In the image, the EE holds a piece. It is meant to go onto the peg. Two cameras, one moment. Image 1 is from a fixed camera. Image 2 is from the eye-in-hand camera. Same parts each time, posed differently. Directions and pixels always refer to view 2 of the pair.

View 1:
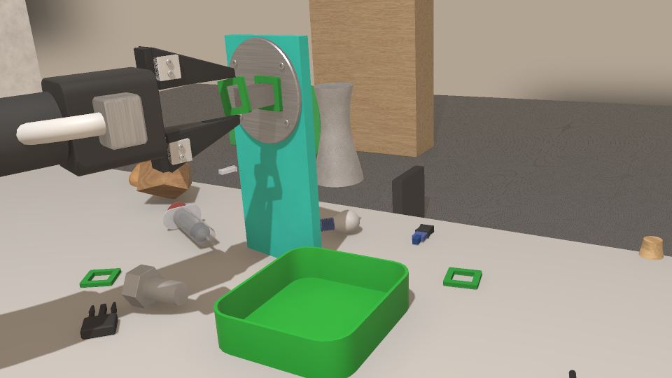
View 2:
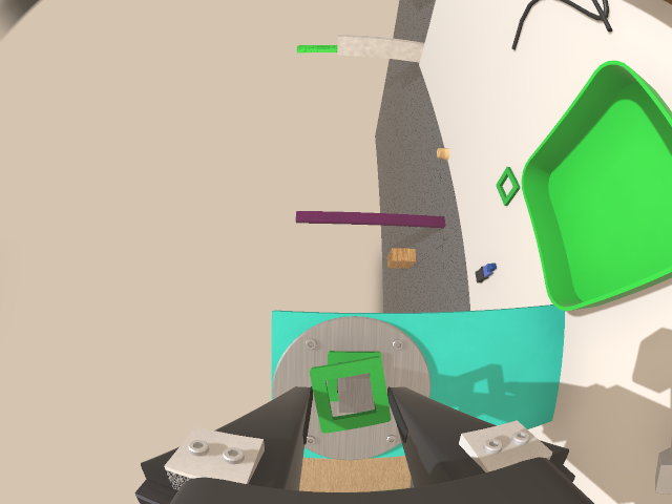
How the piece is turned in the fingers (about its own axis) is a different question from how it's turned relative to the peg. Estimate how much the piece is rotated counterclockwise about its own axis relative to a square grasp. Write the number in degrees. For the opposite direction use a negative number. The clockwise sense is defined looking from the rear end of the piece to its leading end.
11
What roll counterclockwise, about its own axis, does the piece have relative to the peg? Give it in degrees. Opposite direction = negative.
11
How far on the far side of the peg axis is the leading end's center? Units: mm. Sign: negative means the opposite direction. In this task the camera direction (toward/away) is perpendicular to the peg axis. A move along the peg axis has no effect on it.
-4.7
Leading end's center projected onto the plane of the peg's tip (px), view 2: (349, 388)
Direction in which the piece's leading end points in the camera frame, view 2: [-0.01, 0.21, 0.98]

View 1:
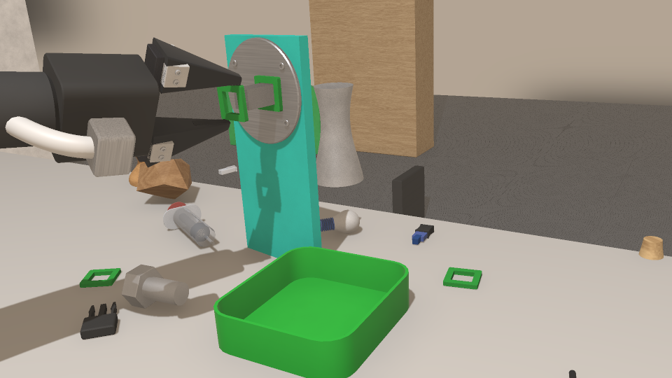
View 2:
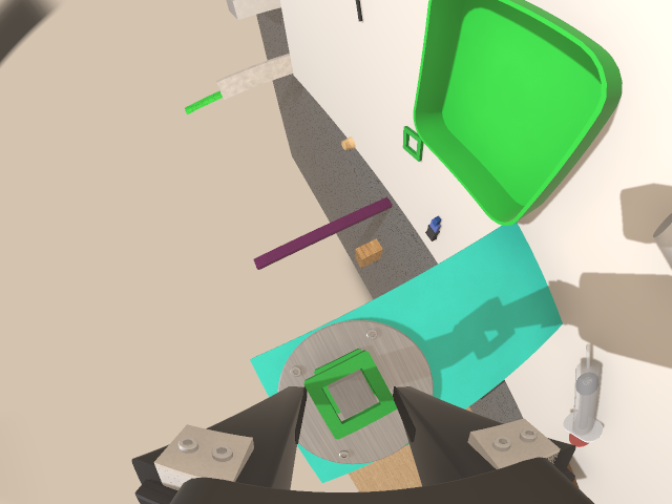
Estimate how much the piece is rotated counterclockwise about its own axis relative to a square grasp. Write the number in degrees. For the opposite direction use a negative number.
28
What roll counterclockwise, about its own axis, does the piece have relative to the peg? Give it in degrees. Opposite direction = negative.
0
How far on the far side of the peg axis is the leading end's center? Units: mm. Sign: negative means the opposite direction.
-4.5
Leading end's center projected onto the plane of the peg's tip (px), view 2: (348, 388)
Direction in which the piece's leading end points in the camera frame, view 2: [-0.06, 0.27, 0.96]

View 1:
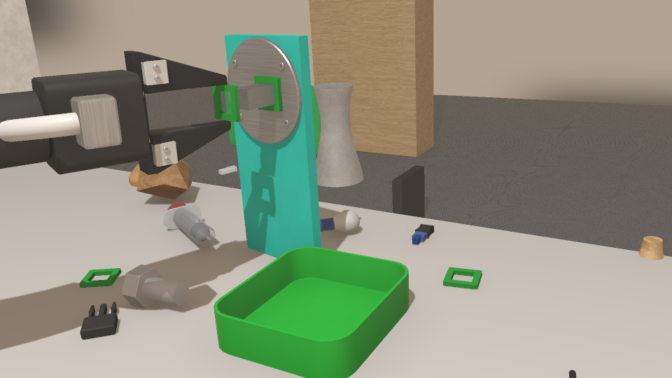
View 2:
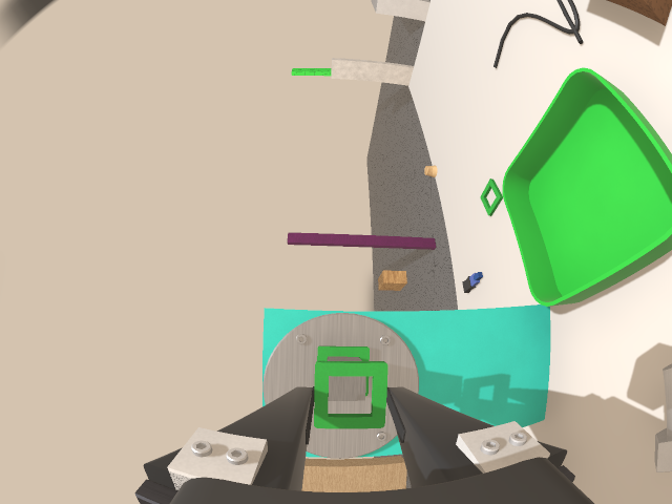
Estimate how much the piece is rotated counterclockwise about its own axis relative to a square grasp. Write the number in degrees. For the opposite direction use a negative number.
0
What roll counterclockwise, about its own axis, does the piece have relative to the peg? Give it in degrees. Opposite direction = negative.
0
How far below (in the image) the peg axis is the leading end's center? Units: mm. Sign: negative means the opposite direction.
1.9
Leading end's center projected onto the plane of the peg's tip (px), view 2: (347, 387)
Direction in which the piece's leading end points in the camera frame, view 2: [-0.01, 0.21, 0.98]

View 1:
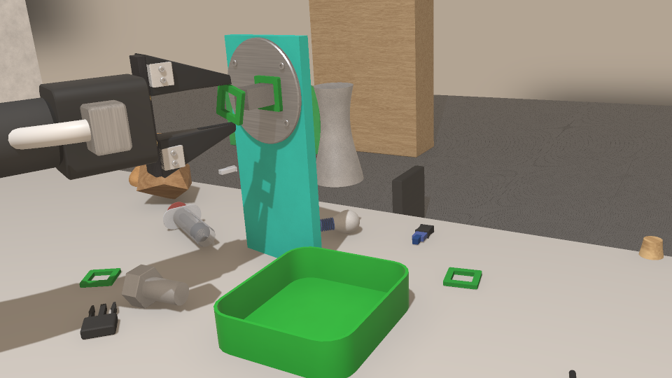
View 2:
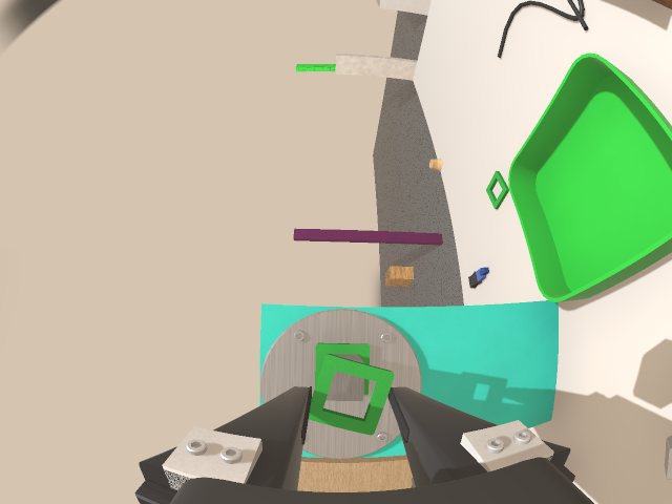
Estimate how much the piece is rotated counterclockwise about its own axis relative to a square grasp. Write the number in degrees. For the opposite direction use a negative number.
-16
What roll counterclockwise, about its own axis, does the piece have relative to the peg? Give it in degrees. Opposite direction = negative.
-16
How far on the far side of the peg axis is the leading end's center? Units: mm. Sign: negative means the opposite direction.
3.8
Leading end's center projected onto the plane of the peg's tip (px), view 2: (348, 390)
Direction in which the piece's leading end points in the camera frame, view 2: [-0.02, 0.25, 0.97]
